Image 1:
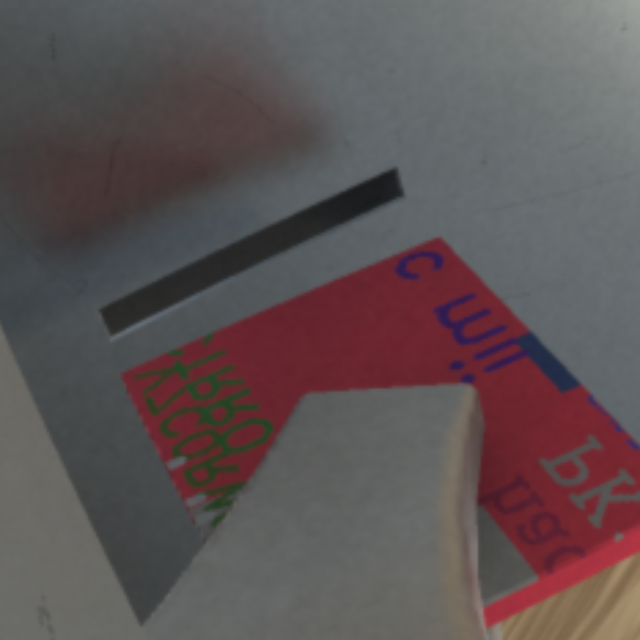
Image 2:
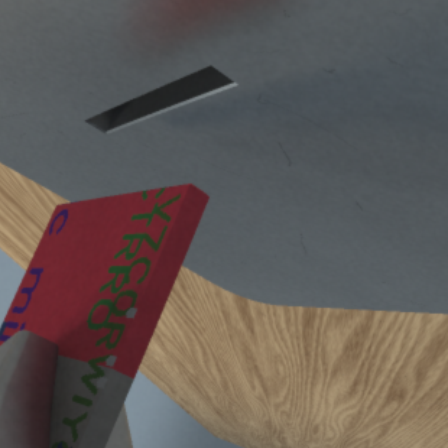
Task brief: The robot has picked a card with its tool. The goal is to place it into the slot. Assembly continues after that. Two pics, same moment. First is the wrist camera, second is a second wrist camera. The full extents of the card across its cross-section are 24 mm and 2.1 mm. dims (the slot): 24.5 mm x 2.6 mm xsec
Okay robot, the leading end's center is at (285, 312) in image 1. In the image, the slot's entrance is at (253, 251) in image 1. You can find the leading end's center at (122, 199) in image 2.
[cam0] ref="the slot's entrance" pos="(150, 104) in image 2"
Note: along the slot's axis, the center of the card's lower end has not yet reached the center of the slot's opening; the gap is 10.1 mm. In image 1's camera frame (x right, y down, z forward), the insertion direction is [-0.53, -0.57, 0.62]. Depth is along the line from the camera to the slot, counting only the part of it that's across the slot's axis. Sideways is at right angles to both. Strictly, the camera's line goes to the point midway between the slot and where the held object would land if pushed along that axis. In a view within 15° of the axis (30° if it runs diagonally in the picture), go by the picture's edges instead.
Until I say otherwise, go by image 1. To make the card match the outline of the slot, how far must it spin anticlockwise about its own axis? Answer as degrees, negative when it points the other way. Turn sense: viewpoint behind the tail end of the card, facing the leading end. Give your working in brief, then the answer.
Across its leading end, its midline runs from (124, 383) to (441, 247)
Matched to the slot, that would run from (127, 391) to (439, 239)
So it's rolled about 3° clockwise
Answer: +3

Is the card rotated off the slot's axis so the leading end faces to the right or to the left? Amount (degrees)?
1 degree right

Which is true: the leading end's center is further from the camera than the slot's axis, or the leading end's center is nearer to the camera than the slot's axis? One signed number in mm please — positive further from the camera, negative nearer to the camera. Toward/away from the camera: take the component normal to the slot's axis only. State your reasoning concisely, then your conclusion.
Image 1: leading end at (285, 312), slot at (253, 251)
Image 2: leading end at (122, 199), slot at (150, 104)
Let g be the gap along the axis, d the offset away from image 1's camera, and s the offset to the right in image 1
s ≈ -0.8 mm
In image 1 it looks 4.7 mm out along the axis: 0.55 g + 0.83 d + 0.01 s = 4.7
In image 2 it looks 8.9 mm out along the axis: 0.91 g - 0.05 d + 0.41 s = 8.9
Solving: g = 10.1 mm, d = -1.0 mm
Answer: -1.0

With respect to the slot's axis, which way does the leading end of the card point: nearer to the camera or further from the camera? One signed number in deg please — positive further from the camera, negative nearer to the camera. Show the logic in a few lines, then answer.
If it were straight, the card would be seen about 36° from end-on
It's seen about 37° from end-on
Its tail end leans 37 - 36 = 1° further from the camera, so its leading end points nearer to the camera
Answer: -1

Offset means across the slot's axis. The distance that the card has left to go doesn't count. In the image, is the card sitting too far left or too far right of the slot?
Left
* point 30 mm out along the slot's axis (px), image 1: (427, 477)
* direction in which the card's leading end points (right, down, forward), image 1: [-0.53, -0.58, 0.62]
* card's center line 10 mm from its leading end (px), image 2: (79, 298)
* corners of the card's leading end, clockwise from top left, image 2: (57, 203), (190, 181), (210, 195), (73, 213)
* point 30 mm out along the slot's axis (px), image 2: (21, 396)
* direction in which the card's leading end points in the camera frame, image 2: [0.39, -0.90, 0.18]
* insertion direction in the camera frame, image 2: [0.39, -0.91, 0.17]
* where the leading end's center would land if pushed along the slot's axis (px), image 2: (163, 107)
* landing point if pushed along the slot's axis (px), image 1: (237, 248)
